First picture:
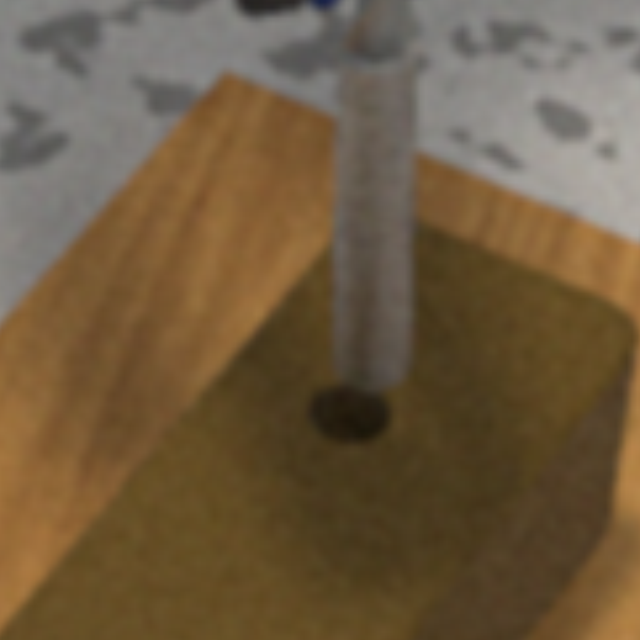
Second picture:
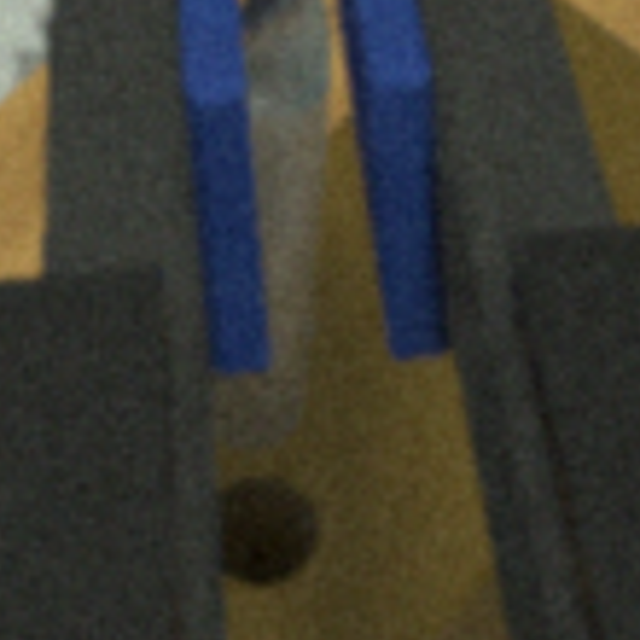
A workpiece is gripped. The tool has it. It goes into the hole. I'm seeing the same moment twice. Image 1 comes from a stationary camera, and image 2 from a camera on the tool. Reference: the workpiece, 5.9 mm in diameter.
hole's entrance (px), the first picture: [349, 413]
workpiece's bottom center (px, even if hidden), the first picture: [371, 368]
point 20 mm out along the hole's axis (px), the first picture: [368, 221]
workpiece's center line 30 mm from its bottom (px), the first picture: [377, 71]
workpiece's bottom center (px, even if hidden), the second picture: [250, 406]
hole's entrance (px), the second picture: [260, 530]
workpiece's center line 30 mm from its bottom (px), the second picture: [269, 94]
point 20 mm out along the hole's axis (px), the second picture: [249, 347]
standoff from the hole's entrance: 7.9 mm
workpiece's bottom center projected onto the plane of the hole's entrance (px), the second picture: [254, 476]
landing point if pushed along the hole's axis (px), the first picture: [363, 442]

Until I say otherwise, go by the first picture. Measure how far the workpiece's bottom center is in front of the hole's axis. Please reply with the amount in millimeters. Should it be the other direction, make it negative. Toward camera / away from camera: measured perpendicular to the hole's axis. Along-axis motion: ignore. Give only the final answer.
3.1

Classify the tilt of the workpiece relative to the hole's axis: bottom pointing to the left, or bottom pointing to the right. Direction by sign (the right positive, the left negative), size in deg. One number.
3

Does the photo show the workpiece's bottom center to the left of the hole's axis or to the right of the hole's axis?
right

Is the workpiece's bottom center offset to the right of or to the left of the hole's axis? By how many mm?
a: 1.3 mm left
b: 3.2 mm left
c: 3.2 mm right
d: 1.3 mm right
d
